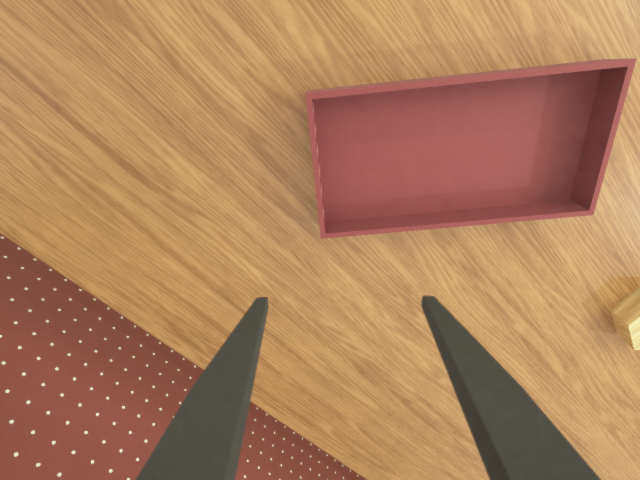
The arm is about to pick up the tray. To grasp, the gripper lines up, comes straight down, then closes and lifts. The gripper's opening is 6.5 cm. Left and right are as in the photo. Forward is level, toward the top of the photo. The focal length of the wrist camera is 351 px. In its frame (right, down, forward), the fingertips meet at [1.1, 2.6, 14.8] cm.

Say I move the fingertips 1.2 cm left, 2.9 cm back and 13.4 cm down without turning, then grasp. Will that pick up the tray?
No

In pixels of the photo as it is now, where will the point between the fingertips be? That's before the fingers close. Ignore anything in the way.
[318, 228]

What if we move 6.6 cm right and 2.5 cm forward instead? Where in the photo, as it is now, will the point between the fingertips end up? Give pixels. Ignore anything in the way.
[516, 247]

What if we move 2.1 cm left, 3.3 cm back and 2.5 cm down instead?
[300, 322]

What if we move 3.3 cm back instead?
[343, 359]

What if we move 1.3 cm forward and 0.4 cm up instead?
[346, 280]

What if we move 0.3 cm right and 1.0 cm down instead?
[351, 288]

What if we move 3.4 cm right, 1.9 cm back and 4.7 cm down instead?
[398, 277]

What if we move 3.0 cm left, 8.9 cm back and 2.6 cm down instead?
[288, 395]

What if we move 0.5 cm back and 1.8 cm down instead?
[342, 287]
